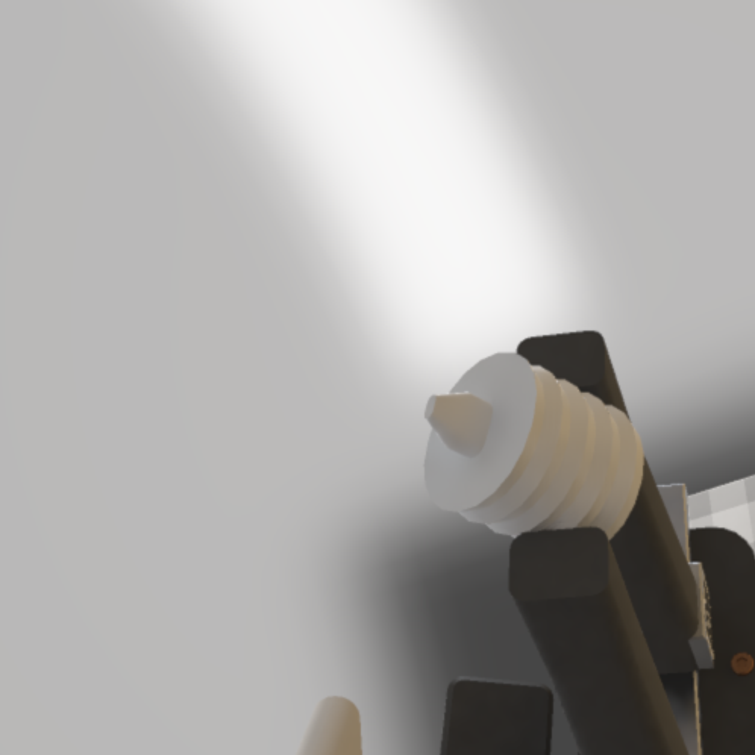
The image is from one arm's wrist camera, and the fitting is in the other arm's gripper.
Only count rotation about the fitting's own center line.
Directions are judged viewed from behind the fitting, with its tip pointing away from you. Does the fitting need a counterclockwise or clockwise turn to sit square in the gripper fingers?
clockwise
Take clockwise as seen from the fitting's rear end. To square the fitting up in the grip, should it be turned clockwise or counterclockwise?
clockwise
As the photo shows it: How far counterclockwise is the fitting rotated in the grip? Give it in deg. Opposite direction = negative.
-17
